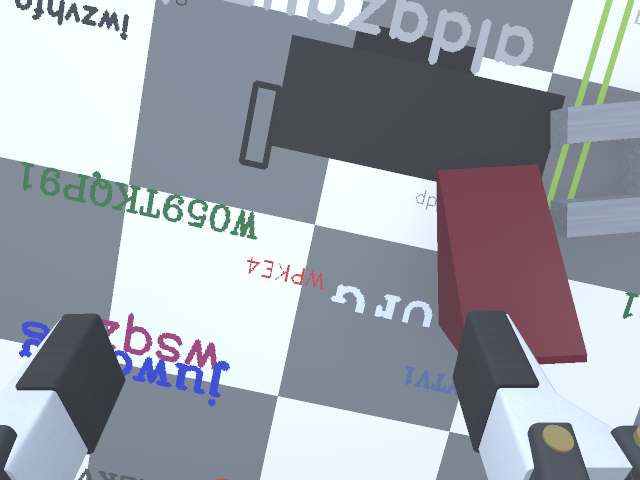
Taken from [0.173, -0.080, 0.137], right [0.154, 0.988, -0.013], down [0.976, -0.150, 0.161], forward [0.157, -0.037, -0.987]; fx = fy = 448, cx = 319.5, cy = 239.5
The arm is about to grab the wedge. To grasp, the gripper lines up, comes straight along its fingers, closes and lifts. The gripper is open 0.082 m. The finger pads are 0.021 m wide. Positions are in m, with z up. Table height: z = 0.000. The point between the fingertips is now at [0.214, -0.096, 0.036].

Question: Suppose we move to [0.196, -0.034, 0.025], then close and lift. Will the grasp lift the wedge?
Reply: No.

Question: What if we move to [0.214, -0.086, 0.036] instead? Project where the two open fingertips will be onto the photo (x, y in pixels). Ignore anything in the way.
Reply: [154, 345] and [499, 343]
